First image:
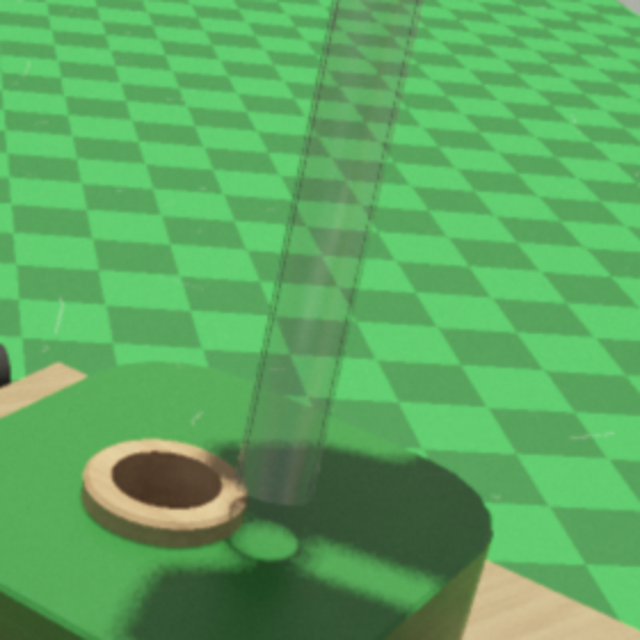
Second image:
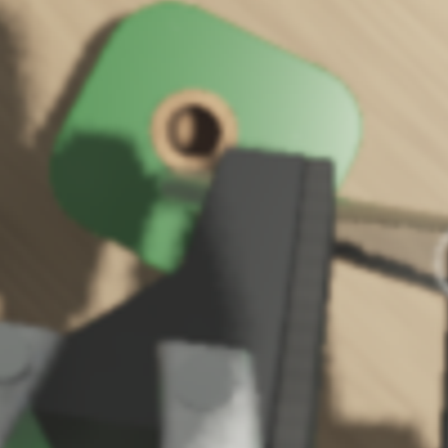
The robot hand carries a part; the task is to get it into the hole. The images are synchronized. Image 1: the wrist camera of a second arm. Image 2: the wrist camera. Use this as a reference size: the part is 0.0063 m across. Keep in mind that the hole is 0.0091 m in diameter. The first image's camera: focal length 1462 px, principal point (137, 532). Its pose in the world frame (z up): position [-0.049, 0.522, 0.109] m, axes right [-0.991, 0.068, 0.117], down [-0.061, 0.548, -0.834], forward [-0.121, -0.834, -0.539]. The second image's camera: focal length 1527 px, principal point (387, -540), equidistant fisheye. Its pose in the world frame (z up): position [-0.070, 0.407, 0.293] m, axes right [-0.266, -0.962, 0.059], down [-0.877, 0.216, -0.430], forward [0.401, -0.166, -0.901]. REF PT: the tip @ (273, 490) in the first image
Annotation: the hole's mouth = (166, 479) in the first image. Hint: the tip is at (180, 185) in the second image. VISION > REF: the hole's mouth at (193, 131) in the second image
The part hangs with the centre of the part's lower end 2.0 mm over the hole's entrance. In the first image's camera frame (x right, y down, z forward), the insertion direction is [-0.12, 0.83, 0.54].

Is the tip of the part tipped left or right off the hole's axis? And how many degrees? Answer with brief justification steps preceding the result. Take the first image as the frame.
Tip at (273, 490)
30 mm back along its center line: (356, 97)
If it were straight, that would be at (347, 111)
The difference has a component of 10.6 px right
At about 14.49 px/mm, that's 10.6 / 14.49 = 0.7 mm
Its rear end leans asin(0.7 / 30) = 1° that way, so its tip points left
Answer: 1° left
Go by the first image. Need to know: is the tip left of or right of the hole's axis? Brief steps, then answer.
Tip at (273, 490), hole at (166, 479)
Gap along the axis ≈ 2.0 mm
Pushed straight in, it lands at (268, 511)
Its miss has a component of 106.3 px right
Scale that way ≈ 12.54 px/mm
Offset = 106.3 / 12.54 = 8.5 mm
Answer: right
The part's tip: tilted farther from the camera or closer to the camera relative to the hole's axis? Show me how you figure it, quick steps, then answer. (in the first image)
If it were straight, the part would be seen about 60° from end-on
It's seen about 73° from end-on
Its rear end leans 73 - 60 = 13° farther from the camera, so its tip points closer to the camera
Answer: closer
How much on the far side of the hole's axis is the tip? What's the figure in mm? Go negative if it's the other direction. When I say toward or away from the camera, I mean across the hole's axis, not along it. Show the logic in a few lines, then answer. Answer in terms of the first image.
Tip at (273, 490), hole at (166, 479)
Gap along the axis ≈ 2.0 mm
Pushed straight in, it lands at (268, 511)
Its miss has a component of 14.7 px closer to the camera
Scale that way ≈ 6.4 px/mm
Offset = 14.7 / 6.4 = 2.3 mm
Answer: -2.3
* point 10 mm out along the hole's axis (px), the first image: (183, 368)
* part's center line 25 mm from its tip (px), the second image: (208, 193)
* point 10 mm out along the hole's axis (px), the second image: (189, 131)
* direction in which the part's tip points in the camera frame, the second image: [-0.28, 0.40, 0.87]
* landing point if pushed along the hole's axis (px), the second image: (181, 185)
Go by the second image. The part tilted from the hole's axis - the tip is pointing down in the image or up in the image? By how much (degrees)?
1° up
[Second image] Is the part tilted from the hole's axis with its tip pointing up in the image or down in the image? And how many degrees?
1° up
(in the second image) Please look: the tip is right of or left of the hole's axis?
left
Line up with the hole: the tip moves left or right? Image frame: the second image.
right
